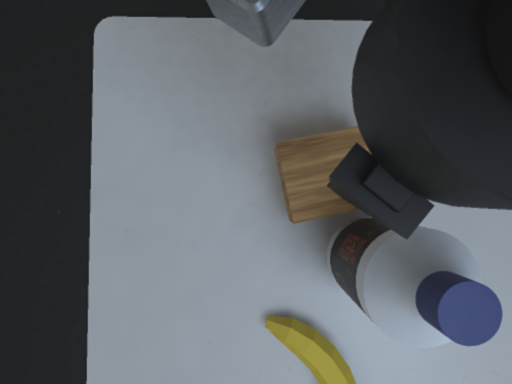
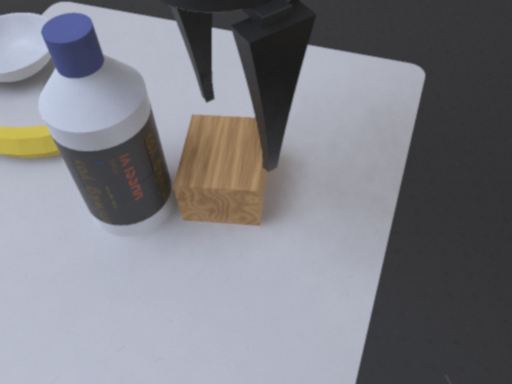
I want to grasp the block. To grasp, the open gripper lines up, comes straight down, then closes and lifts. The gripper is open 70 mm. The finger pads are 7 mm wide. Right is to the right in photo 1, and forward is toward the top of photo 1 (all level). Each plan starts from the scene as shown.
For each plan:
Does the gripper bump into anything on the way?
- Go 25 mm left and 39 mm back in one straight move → No
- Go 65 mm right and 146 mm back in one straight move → Yes
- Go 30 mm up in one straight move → No
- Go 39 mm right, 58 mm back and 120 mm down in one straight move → Yes
